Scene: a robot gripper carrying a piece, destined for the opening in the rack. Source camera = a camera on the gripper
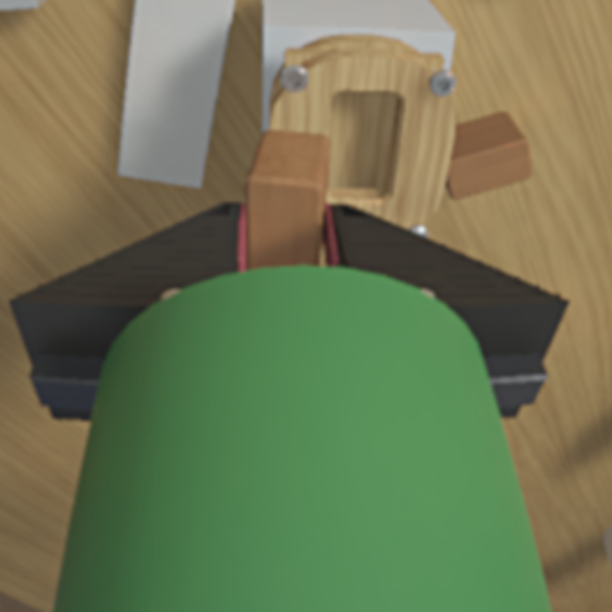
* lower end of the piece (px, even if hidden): [294, 184]
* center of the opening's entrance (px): [362, 150]
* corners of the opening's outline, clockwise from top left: [332, 93], [403, 95], [388, 201], [324, 201]
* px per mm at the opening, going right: 4.0
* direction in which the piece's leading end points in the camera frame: [0.17, -0.57, 0.80]
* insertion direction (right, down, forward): [0.01, -0.58, 0.81]
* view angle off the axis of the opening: 31°
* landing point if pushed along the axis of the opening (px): [293, 169]

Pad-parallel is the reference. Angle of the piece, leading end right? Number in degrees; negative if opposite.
+9

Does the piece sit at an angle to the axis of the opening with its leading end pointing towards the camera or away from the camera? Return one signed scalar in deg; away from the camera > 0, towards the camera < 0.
+2

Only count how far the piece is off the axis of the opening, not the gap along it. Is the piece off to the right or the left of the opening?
It's off to the left.

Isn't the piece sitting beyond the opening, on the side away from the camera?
Yes

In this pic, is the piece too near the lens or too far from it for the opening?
Too far

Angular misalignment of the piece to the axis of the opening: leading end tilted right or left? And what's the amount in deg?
9° right

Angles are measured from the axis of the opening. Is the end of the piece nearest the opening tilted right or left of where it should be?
right
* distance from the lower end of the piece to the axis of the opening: 18 mm
